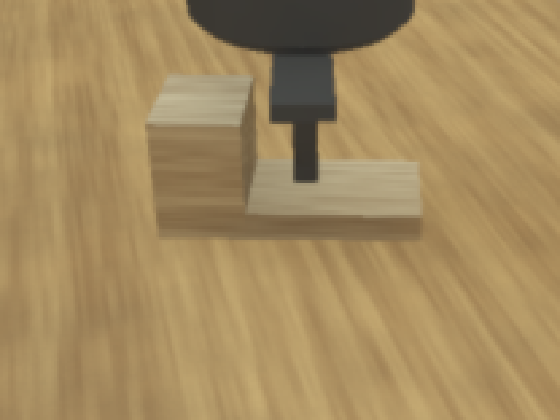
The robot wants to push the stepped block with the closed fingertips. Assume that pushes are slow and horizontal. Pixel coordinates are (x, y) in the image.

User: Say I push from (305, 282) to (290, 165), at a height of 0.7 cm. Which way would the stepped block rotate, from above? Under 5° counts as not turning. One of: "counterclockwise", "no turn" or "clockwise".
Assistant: counterclockwise
